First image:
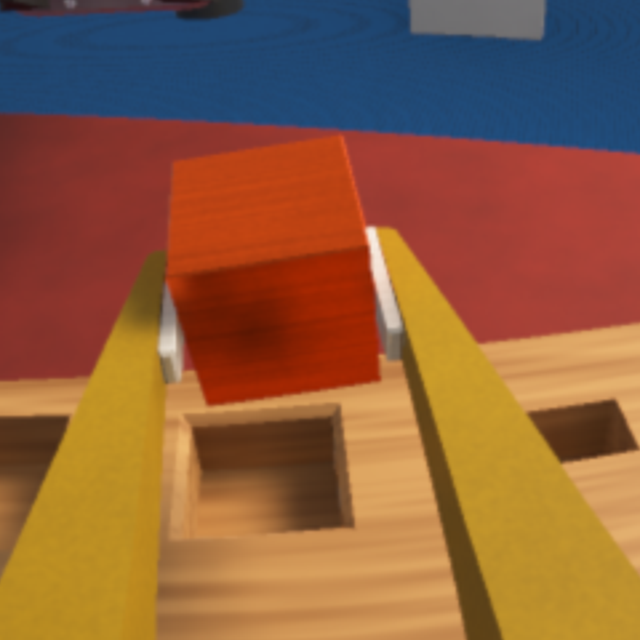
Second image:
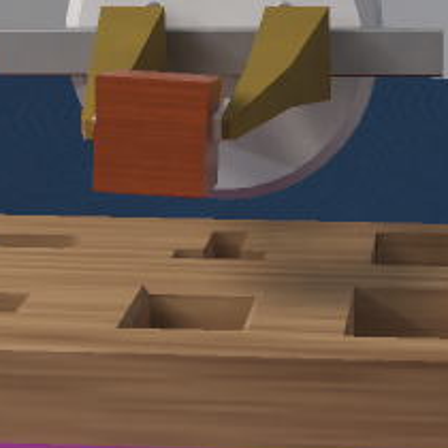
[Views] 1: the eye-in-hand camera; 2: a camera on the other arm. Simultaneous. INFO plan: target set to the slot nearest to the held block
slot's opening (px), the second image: (192, 307)
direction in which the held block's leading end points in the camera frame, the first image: [0.15, 0.77, 0.62]
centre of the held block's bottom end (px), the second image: (157, 188)
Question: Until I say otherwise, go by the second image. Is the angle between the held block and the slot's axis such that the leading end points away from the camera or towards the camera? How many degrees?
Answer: 8° towards
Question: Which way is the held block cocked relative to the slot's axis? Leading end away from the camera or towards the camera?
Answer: towards
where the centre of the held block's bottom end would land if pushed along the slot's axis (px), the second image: (163, 307)
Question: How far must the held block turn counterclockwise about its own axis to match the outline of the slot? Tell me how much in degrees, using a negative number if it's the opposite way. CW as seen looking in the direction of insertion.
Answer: -2
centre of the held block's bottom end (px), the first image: (286, 333)
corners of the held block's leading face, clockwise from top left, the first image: (206, 289), (356, 266), (381, 383), (207, 408)
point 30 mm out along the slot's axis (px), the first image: (236, 312)
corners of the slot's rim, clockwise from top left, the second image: (148, 287), (256, 289), (240, 328), (125, 325)
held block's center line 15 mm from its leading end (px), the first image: (270, 248)
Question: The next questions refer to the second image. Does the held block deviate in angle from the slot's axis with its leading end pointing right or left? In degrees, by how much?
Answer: 5° left
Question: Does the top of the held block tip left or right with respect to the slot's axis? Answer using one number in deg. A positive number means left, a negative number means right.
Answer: -5
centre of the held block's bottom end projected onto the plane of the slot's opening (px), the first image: (300, 462)
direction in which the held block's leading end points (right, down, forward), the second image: [-0.06, 0.97, 0.23]
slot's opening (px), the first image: (260, 468)
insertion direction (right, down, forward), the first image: [0.10, 0.86, 0.50]
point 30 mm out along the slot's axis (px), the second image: (186, 166)
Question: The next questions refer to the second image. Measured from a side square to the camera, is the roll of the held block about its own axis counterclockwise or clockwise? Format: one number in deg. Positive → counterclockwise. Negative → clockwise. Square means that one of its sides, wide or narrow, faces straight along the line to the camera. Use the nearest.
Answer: -9
